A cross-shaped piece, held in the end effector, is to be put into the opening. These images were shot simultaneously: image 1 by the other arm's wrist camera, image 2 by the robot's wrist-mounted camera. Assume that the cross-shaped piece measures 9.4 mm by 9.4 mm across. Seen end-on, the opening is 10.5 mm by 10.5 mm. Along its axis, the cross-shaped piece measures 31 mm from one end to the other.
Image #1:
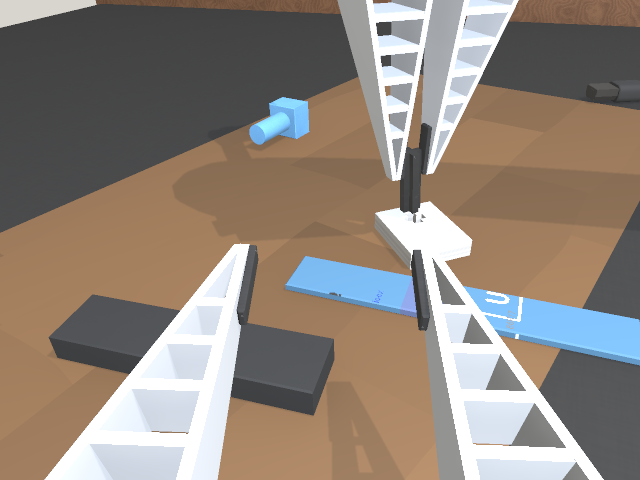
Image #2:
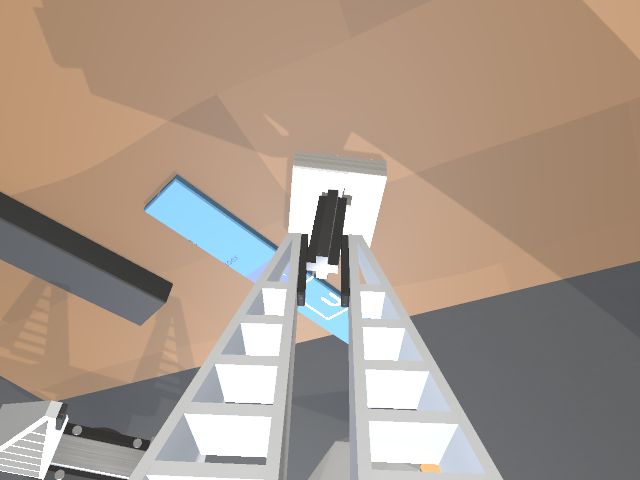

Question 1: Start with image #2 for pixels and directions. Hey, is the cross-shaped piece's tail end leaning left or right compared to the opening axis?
Left

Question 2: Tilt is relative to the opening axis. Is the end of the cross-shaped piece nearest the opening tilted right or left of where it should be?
right

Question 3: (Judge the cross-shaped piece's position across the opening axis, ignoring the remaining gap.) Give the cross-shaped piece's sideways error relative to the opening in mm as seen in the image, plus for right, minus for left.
-1 mm

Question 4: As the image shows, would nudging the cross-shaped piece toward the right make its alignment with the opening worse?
No

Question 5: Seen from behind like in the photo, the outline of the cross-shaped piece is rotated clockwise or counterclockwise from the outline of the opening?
counterclockwise

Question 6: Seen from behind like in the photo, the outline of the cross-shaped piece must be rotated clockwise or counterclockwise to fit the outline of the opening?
clockwise

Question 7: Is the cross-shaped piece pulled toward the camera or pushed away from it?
pulled

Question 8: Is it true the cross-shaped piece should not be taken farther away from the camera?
No
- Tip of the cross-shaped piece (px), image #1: (410, 208)
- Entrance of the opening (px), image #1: (414, 217)
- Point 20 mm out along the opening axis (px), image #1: (417, 180)
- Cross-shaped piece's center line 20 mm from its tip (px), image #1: (410, 172)
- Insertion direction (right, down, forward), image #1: [0.03, 0.83, 0.55]
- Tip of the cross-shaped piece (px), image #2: (333, 200)
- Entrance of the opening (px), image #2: (336, 199)
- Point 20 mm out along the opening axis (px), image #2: (334, 239)
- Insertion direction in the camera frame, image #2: [0.08, -0.69, 0.72]
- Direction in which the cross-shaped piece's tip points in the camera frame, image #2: [0.14, -0.68, 0.72]
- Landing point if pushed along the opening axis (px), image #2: (333, 193)
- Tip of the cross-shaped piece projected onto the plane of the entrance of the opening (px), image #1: (409, 215)

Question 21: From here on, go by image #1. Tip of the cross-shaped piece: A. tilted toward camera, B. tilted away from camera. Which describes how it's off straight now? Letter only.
B

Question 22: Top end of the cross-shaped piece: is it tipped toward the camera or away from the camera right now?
toward
